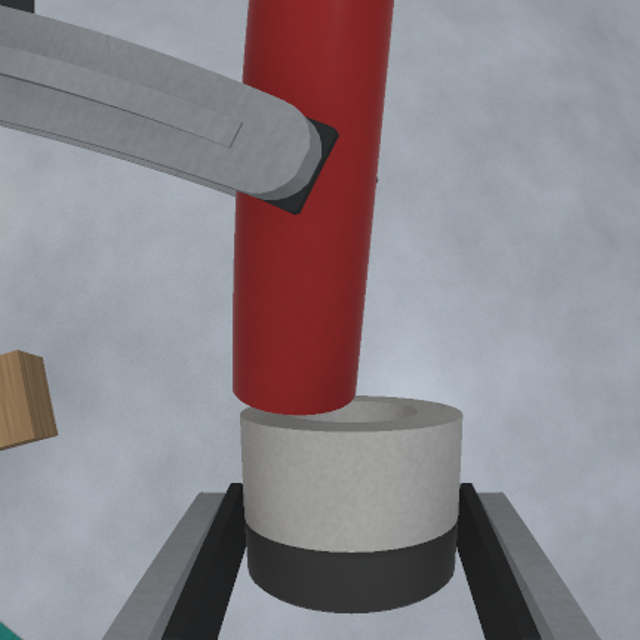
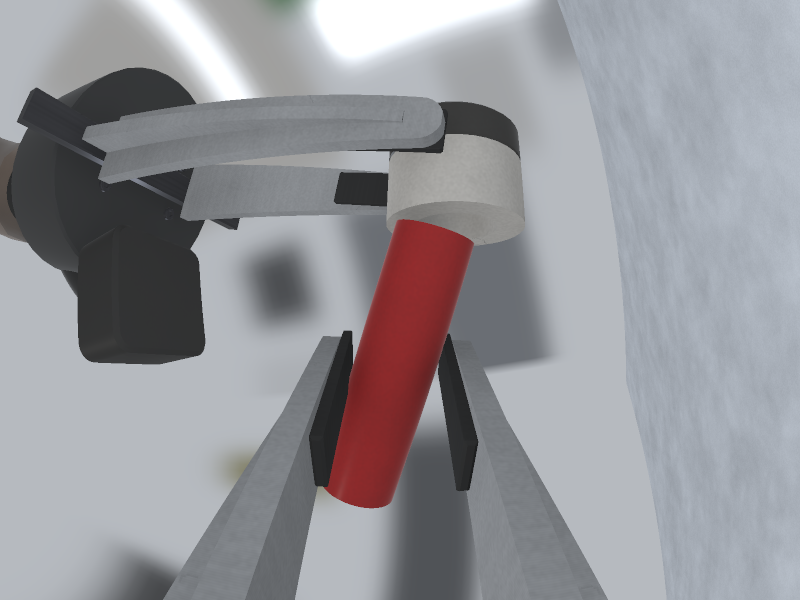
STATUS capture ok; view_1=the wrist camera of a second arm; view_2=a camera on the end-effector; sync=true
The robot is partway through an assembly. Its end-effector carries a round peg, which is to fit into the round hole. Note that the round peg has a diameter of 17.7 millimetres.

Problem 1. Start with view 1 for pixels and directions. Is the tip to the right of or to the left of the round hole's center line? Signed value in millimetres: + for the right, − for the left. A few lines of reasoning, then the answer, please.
Tip at (294, 387), round hole at (351, 410)
Gap along the axis ≈ 4.0 mm
Pushed straight in, it lands at (294, 414)
Its miss has a component of 56.7 px to the left
Scale that way ≈ 6.81 px/mm
Offset = 56.7 / 6.81 = 8.3 mm
=> -8.3
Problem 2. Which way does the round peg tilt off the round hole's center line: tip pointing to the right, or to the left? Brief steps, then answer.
Tip at (294, 387)
50 mm back along its center line: (319, 23)
If it were straight, that would be at (295, 54)
The difference has a component of 26.5 px to the right
At about 7.46 px/mm, that's 26.5 / 7.46 = 3.6 mm
Its tail end leans asin(3.6 / 50) = 4° that way, so its tip points to the left
=> Left
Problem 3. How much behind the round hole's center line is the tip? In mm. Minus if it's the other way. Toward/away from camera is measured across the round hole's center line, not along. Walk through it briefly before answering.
View 1: tip at (294, 387), round hole at (351, 410)
View 2: tip at (435, 233), round hole at (455, 227)
Let g be the gap along the axis, d the offset away from view 1's camera, and s the offset to the right in view 1
s ≈ -8.3 mm
In view 1 it looks 3.3 mm out along the axis: 0.99 g + 0.16 d + 0.01 s = 3.3
In view 2 it looks -4.5 mm across the axis (right is positive): 0.99 d + 0.14 s = -4.5
Solving: g = 4.0 mm, d = -3.4 mm
=> -3.4
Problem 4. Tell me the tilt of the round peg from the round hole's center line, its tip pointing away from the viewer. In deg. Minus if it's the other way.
+17
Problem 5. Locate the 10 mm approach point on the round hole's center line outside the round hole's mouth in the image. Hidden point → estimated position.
(351, 343)
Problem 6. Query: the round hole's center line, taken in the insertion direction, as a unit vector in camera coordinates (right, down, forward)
[0.00, 0.97, 0.23]
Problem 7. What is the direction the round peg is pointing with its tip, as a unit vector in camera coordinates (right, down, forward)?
[-0.08, 0.86, 0.50]
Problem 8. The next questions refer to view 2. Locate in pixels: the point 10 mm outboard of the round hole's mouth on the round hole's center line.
(455, 268)
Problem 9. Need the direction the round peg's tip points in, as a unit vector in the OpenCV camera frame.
[0.29, -0.96, -0.02]
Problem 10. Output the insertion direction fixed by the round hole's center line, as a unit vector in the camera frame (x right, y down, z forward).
[0.03, -0.99, 0.13]
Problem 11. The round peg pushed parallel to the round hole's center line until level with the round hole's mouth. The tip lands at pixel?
(435, 216)
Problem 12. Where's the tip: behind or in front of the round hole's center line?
In front
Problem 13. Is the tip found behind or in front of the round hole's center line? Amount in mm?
In front, 7.7 mm
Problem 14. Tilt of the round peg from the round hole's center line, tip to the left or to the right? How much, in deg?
Right, 16°
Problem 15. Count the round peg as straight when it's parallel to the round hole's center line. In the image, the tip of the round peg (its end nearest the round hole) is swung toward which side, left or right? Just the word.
right
